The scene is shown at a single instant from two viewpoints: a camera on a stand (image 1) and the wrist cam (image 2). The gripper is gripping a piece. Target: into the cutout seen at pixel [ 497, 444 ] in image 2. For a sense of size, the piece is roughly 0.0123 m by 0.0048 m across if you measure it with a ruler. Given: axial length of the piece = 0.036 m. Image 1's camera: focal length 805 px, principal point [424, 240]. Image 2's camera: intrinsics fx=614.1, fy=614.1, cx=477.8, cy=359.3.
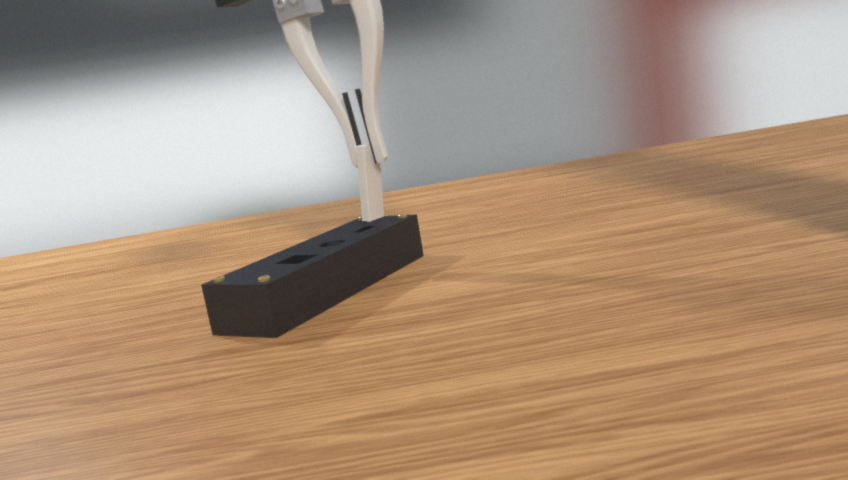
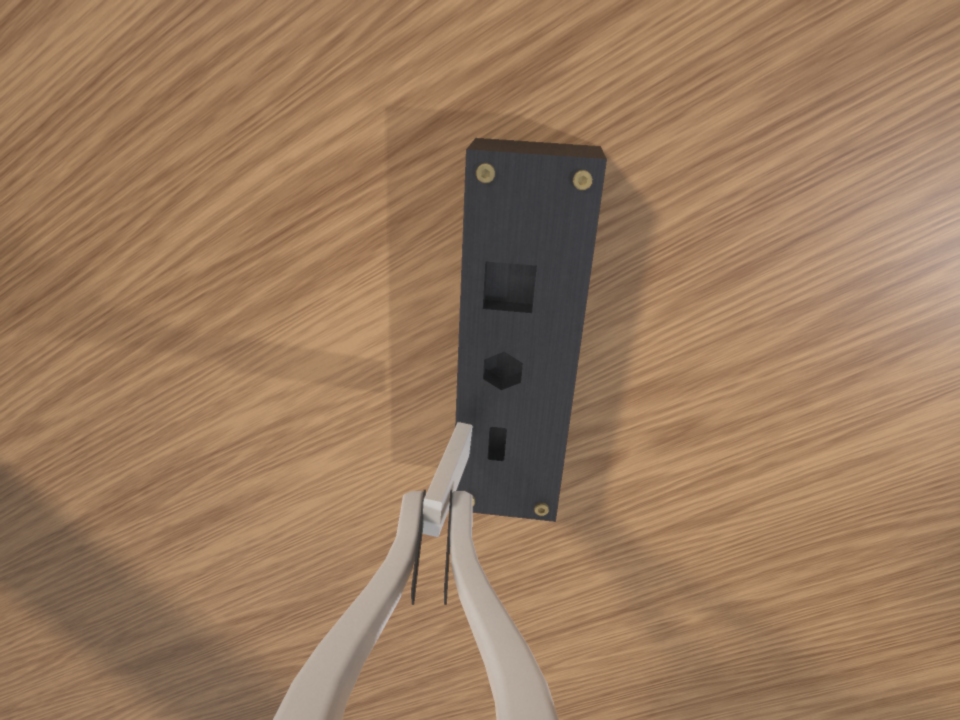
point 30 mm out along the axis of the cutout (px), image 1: [353, 170]
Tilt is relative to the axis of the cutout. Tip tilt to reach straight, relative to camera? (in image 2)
1.6° away from the camera.
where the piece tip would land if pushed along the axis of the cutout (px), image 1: [375, 230]
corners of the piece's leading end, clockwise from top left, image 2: [457, 422], [472, 425], [468, 456], [454, 453]
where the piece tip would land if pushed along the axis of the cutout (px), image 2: [465, 428]
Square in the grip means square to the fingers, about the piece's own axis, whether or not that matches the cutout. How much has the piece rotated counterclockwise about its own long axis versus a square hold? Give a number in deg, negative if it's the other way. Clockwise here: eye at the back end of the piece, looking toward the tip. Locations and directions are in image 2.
-5.7
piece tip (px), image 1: [373, 218]
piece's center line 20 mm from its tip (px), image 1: [370, 177]
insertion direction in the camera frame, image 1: [0.16, 0.97, 0.21]
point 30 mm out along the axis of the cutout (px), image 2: [488, 505]
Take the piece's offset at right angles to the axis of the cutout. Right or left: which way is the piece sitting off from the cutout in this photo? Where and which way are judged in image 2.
left
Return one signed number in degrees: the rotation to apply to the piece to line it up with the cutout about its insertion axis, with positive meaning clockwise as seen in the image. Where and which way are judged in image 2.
-3.0
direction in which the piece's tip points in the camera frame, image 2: [0.21, -0.46, 0.86]
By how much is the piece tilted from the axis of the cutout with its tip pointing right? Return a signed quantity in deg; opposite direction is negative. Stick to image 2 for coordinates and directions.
+5.9
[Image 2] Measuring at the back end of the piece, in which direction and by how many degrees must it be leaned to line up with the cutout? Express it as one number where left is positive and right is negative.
-5.9°
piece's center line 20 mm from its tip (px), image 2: [447, 479]
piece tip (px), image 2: [463, 439]
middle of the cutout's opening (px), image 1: [363, 229]
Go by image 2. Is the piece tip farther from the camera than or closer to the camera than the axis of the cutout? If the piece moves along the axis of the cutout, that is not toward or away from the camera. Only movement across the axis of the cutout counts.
closer
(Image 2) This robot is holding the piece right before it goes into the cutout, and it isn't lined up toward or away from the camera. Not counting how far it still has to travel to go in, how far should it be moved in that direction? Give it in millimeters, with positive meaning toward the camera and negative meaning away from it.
-3.9 mm
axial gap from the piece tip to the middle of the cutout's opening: 6.3 mm
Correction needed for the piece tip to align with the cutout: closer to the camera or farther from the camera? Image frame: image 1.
farther
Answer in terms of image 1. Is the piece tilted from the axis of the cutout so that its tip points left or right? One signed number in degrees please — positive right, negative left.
-5.5
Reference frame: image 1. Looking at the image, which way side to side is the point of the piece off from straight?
Left
